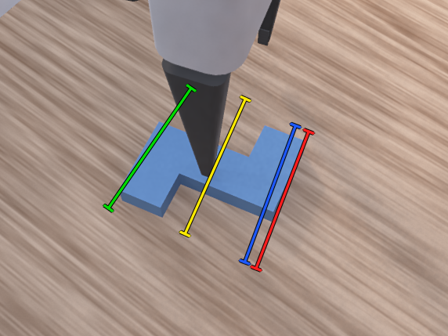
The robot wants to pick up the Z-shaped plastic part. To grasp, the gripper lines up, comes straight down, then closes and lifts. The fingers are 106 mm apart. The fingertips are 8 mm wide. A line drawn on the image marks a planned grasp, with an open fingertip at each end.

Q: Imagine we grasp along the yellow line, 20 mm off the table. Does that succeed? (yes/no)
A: no
